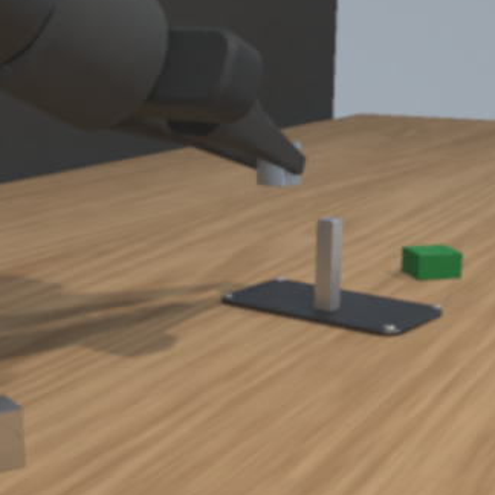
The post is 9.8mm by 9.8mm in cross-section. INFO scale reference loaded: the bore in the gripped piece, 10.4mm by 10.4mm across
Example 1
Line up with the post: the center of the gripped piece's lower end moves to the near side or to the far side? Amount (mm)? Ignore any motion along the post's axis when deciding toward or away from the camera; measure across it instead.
Unclear from this view: somewhere between 12.0 mm to the near side and 6.0 mm to the far side. I'd look again from closer, or from another side.
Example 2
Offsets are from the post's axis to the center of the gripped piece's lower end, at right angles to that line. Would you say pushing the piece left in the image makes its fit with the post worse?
Yes
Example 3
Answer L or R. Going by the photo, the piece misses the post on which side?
L
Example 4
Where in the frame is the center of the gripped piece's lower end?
x=278, y=184
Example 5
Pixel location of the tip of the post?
x=329, y=218
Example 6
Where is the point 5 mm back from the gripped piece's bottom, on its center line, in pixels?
x=278, y=175
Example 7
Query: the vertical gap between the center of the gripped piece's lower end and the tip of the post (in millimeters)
16.2
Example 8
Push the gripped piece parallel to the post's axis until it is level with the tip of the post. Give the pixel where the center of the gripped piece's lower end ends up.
x=278, y=215
